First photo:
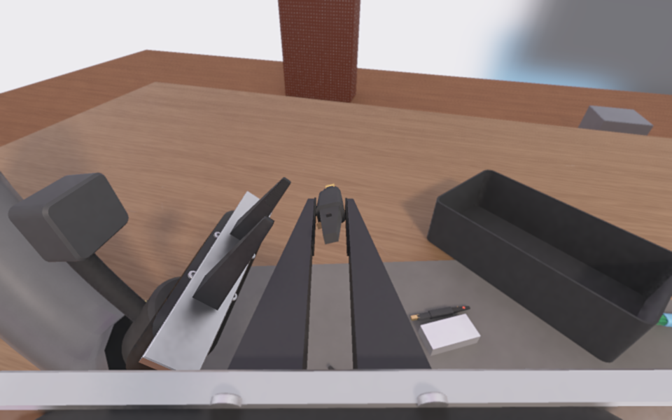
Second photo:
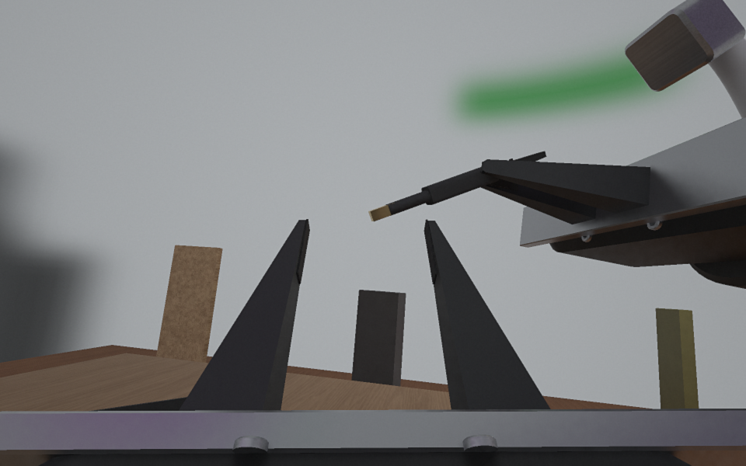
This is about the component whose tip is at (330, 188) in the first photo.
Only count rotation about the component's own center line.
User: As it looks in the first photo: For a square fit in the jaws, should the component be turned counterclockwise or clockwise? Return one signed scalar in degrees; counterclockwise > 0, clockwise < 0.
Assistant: -13
